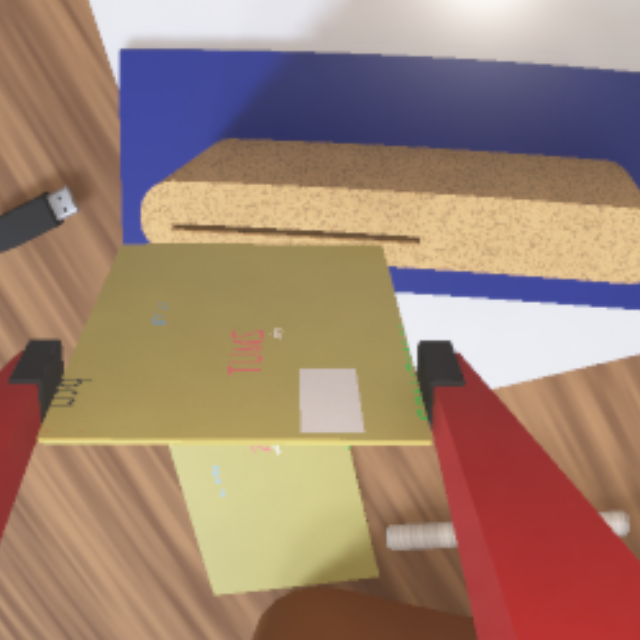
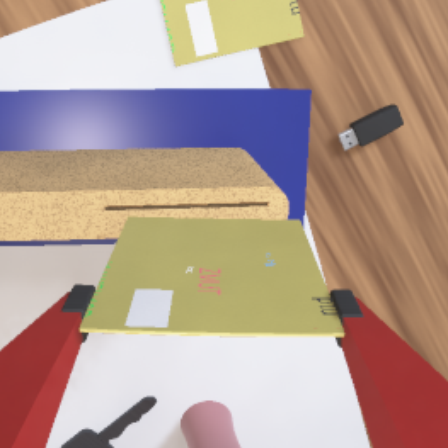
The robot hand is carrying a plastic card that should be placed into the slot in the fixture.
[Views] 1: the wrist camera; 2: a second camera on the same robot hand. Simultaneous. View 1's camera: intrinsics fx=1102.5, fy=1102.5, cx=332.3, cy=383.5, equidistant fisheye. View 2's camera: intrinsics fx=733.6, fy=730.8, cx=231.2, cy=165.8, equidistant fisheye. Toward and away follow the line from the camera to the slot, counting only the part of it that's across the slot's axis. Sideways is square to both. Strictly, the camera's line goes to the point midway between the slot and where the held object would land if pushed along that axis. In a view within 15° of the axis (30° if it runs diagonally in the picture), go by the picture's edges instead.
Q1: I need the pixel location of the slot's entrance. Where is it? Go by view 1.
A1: (293, 232)
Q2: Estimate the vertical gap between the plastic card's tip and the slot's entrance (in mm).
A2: 13.2
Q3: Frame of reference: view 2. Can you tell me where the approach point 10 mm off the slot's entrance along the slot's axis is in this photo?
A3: (191, 216)
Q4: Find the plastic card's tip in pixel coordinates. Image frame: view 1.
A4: (251, 245)
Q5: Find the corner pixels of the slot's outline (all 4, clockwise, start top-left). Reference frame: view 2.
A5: (107, 206), (265, 202), (265, 206), (107, 210)
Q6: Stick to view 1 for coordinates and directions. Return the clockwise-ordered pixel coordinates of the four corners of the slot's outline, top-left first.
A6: (177, 224), (414, 237), (414, 242), (177, 229)
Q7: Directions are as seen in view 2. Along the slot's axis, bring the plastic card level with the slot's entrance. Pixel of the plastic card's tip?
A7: (207, 206)
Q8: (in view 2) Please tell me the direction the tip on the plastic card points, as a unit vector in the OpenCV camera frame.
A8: [-0.02, -0.20, 0.98]
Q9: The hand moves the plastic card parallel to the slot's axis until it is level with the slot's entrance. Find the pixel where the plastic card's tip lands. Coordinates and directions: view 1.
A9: (263, 230)
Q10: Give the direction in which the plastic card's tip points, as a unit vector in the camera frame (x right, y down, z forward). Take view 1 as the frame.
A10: [-0.04, -0.42, 0.90]
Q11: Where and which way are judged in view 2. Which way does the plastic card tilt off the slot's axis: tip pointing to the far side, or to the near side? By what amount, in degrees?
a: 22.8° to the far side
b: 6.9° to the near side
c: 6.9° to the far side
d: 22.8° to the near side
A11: c
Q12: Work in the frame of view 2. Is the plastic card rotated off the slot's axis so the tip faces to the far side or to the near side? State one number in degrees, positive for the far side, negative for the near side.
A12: 6.9
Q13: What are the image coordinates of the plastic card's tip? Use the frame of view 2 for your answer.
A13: (214, 219)
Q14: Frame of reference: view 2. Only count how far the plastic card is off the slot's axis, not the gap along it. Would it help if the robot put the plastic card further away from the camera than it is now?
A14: No
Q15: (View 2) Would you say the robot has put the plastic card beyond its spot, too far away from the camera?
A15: Yes
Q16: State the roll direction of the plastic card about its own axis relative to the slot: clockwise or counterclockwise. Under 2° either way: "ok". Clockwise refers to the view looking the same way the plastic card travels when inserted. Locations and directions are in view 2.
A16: ok
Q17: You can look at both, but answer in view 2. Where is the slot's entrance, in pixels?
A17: (187, 206)
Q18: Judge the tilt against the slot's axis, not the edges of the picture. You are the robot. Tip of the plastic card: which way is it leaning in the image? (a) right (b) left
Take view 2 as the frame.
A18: a
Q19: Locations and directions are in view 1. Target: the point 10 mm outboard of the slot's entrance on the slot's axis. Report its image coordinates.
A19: (286, 244)
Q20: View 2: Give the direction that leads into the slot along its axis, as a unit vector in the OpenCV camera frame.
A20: [-0.19, -0.25, 0.95]
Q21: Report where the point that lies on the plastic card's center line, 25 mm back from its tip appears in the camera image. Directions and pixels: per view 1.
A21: (247, 287)
